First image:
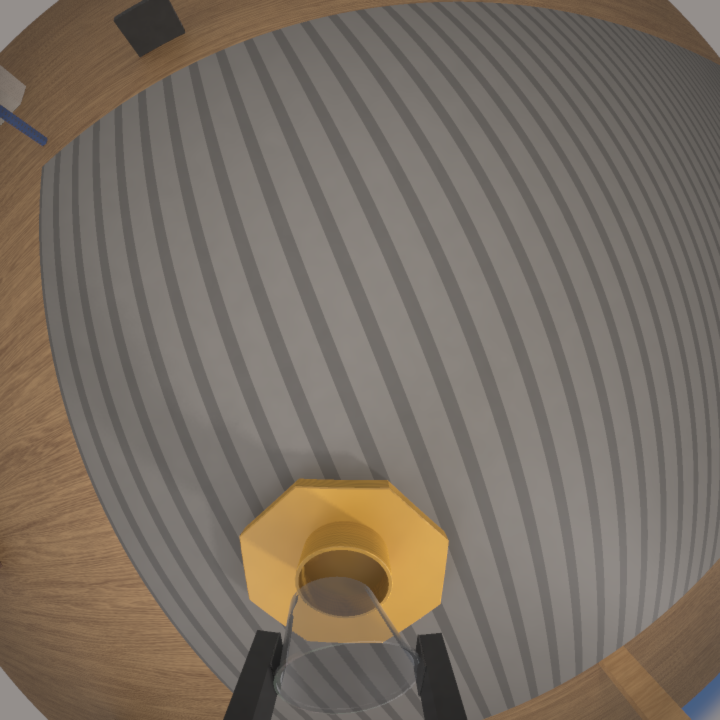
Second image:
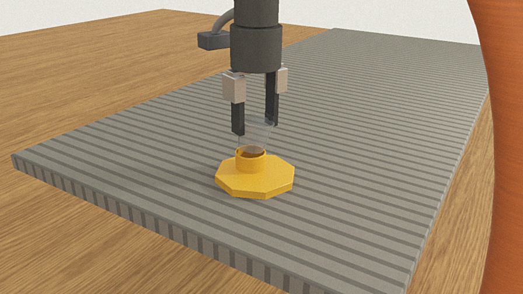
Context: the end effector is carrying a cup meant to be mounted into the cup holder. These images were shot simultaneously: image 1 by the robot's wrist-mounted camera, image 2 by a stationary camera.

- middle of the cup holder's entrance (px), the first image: (343, 585)
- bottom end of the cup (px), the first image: (332, 607)
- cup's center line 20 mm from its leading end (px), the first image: (339, 636)
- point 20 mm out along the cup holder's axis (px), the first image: (341, 611)
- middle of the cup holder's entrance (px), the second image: (250, 151)
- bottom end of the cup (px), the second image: (250, 148)
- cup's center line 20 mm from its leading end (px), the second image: (253, 136)
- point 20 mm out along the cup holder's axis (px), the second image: (250, 139)
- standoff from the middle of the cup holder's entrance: 10.1 mm
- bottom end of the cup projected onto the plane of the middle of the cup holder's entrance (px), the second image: (250, 153)
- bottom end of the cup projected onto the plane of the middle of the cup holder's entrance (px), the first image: (334, 595)

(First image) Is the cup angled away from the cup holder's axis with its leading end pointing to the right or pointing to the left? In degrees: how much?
11° left

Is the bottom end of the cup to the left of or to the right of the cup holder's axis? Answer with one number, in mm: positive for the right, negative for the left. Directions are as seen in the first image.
-4.0

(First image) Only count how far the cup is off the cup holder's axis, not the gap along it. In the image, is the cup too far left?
Yes

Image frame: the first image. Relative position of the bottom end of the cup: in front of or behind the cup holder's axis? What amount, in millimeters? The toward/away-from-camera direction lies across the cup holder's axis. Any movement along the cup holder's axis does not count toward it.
6.9 mm behind

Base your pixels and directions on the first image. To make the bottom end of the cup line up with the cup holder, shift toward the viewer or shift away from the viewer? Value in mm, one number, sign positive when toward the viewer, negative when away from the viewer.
6.9
